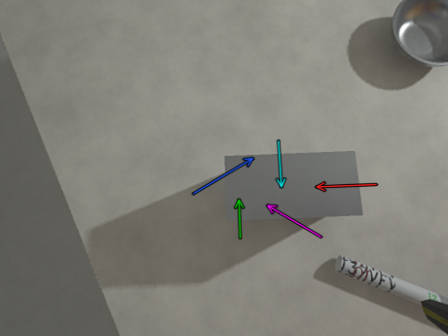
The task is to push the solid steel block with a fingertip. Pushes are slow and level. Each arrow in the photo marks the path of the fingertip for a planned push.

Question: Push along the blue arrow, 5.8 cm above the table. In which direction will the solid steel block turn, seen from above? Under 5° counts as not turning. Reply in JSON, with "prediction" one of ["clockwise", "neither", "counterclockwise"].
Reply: {"prediction": "clockwise"}
